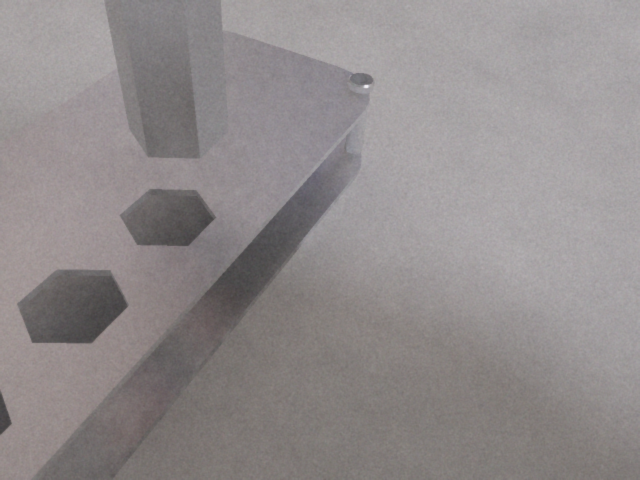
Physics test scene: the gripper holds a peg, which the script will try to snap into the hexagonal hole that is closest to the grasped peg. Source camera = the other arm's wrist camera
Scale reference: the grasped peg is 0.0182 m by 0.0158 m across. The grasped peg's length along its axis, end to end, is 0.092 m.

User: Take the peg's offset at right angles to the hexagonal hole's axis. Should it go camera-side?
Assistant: Yes.
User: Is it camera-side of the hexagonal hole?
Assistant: No.
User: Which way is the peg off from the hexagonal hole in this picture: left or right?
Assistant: right
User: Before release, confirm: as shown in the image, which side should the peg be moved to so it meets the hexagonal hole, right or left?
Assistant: Left
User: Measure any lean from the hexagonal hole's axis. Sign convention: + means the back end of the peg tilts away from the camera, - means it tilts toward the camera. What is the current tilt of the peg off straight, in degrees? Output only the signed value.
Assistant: -2.7
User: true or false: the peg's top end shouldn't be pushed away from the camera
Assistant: false
